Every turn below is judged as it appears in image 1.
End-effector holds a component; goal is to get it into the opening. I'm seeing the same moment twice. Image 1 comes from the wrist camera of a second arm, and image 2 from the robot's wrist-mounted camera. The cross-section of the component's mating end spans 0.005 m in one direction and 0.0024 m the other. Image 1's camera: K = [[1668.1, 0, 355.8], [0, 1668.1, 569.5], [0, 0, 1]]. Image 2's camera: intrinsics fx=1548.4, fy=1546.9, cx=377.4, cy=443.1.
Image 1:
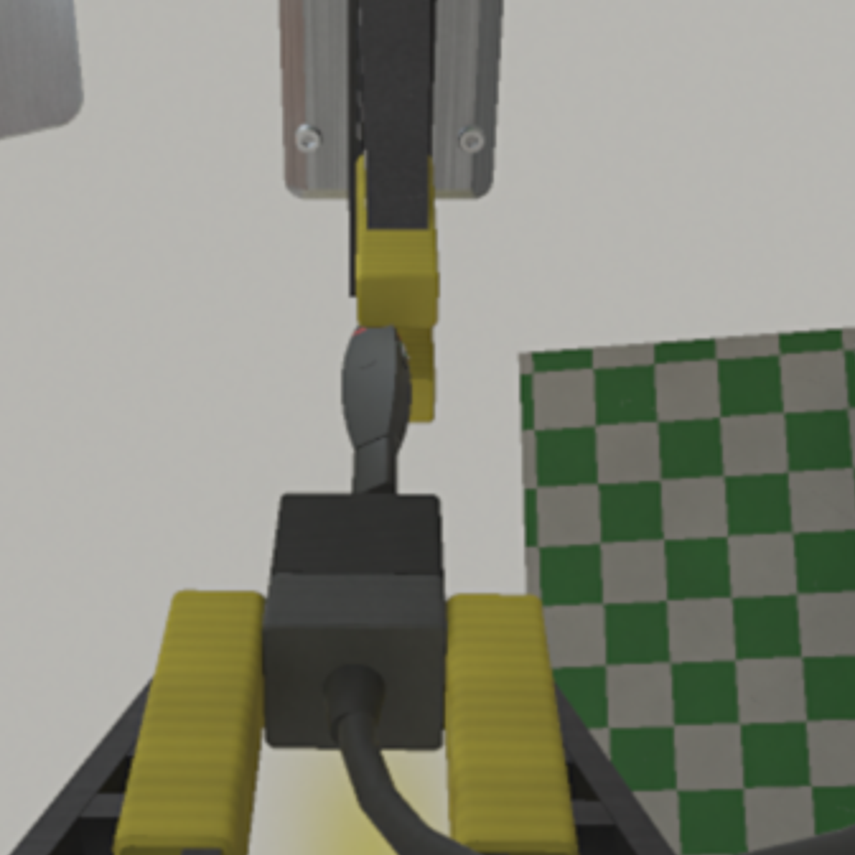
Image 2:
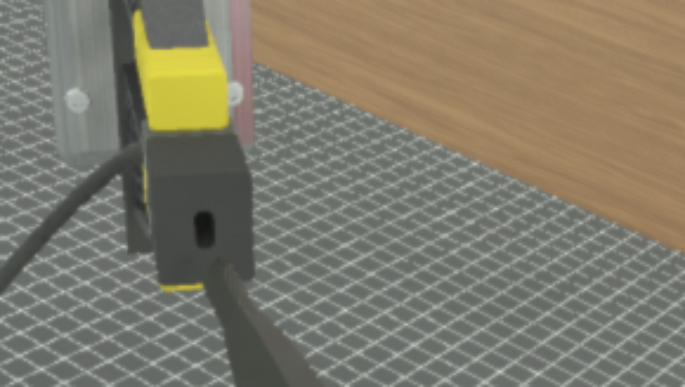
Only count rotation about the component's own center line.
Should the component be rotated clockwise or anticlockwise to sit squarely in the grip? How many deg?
25° clockwise
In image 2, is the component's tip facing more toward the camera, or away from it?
Away
